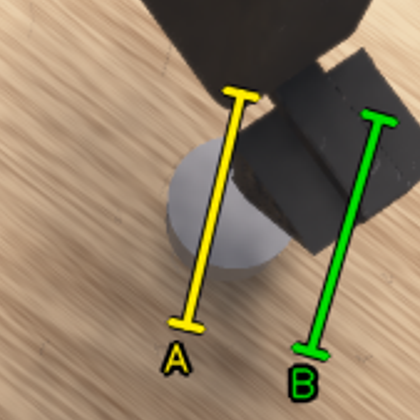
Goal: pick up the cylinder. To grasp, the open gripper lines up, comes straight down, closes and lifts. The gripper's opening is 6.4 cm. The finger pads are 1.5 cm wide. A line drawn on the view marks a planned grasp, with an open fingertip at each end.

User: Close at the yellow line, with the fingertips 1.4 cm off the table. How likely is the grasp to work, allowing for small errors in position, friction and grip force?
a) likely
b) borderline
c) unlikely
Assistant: a
